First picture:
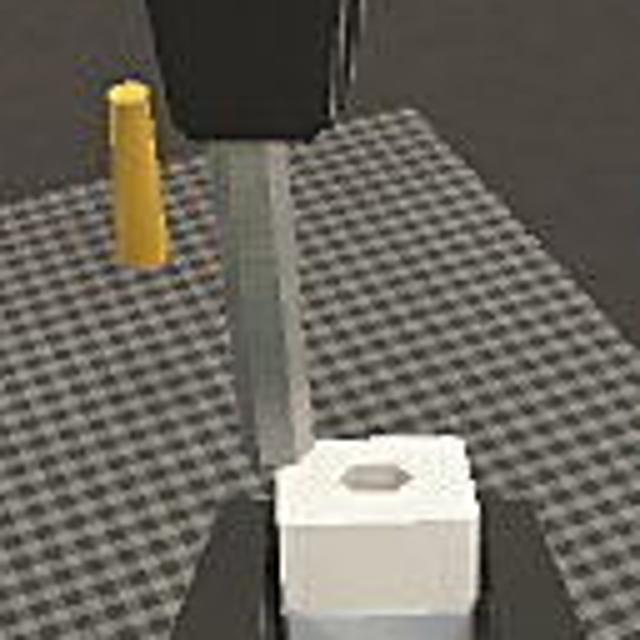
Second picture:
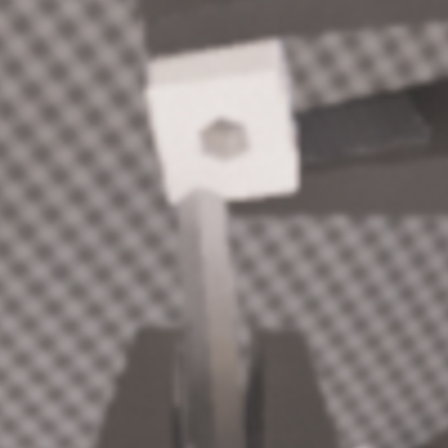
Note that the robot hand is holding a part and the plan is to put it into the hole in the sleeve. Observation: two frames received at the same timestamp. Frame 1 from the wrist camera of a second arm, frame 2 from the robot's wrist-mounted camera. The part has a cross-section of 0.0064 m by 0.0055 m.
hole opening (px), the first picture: [374, 475]
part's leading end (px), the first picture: [279, 453]
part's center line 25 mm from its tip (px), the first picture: [251, 188]
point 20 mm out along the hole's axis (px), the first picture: [370, 256]
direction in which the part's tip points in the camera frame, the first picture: [0.08, 0.84, 0.54]
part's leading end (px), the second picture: [201, 204]
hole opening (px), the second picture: [224, 141]
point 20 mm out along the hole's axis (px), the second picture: [223, 237]
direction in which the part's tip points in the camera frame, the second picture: [-0.01, -0.65, 0.76]
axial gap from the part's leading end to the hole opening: 0.5 mm
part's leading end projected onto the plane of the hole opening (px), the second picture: [201, 202]
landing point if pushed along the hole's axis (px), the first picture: [279, 458]

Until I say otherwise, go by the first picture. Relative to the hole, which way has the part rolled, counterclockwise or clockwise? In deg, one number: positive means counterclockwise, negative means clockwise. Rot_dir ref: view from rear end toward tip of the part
0.5

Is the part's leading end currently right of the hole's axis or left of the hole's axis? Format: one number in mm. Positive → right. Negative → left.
-8.3

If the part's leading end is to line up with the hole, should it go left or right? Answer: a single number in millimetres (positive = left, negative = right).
-8.3

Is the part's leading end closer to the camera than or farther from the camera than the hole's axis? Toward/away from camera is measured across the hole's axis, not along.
farther

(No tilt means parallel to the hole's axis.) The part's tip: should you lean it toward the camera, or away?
toward

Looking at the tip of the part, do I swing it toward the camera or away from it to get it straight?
Toward

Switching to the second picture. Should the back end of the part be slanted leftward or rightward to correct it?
It should be slanted leftward.

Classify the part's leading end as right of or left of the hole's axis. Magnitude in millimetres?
left, 2.6 mm

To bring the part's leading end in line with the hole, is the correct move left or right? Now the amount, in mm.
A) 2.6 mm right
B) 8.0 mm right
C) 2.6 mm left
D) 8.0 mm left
A
